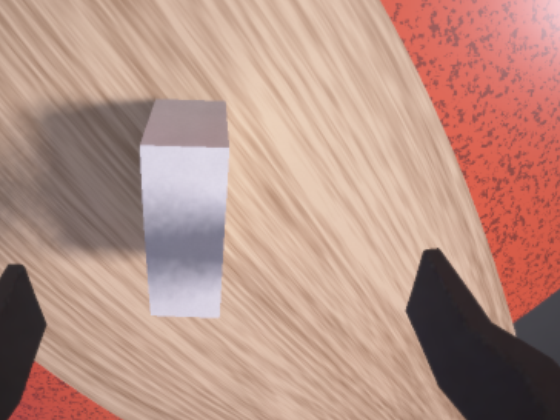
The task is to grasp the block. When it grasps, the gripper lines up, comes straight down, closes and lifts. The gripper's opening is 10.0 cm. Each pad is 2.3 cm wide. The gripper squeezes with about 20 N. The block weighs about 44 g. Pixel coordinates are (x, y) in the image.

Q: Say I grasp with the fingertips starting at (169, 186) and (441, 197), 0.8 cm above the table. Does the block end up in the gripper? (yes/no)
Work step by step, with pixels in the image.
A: Way in: a finger hits the block at (146, 200).
Answer: no
